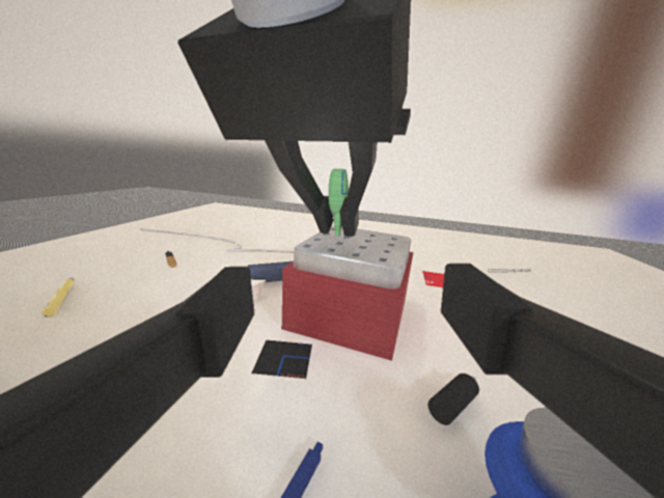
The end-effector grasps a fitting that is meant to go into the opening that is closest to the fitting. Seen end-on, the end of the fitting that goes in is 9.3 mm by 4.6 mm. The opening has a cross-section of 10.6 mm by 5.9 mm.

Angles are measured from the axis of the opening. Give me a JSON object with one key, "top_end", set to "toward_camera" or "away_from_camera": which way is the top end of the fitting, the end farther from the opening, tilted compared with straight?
{"top_end": "toward_camera"}

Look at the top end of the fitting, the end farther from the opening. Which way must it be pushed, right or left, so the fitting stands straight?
Right

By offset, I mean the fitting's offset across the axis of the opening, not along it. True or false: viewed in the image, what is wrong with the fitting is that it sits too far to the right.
False

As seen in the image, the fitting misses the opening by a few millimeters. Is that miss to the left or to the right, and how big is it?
To the left, 2.2 mm
